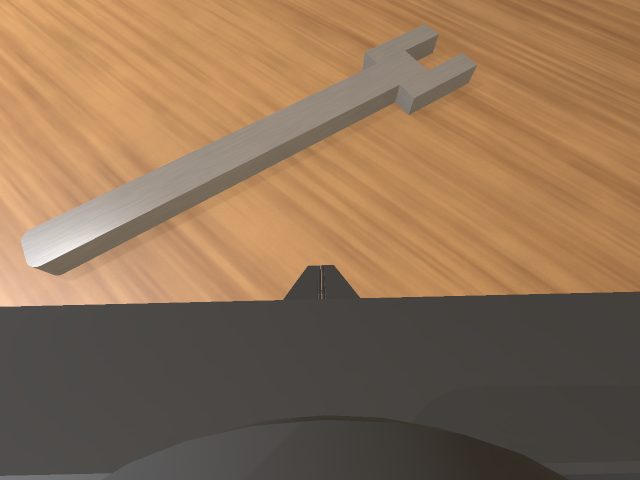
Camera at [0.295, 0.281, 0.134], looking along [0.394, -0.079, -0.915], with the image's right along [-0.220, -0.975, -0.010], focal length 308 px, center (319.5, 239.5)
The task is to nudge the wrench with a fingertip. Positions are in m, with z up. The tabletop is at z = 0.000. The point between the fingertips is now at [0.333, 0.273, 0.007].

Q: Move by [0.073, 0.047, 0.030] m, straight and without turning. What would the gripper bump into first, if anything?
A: Nothing

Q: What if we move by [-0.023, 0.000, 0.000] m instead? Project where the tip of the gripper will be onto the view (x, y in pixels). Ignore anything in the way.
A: [334, 333]

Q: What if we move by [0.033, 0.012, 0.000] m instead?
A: [280, 216]

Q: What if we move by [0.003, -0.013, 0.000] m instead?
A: [348, 265]

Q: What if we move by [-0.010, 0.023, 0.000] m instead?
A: [272, 312]

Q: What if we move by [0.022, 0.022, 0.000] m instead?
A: [262, 241]
